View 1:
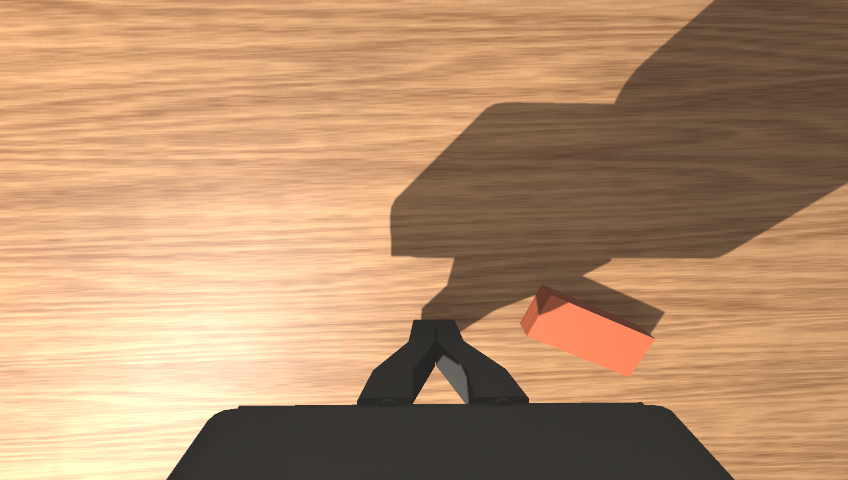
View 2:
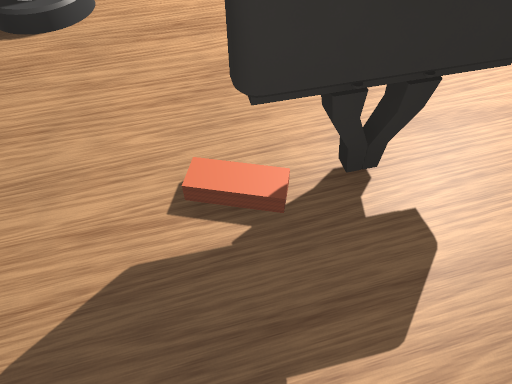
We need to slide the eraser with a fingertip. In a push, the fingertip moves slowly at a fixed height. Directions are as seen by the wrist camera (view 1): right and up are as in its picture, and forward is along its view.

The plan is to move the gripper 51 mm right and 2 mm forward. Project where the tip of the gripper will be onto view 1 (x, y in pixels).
[543, 331]

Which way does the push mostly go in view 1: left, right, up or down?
right

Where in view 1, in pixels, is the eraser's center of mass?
[585, 330]

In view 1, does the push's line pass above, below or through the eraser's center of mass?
Through it

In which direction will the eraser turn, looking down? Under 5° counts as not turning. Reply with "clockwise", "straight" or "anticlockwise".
straight

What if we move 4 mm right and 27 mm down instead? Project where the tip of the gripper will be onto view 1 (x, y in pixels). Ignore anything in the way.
[441, 390]
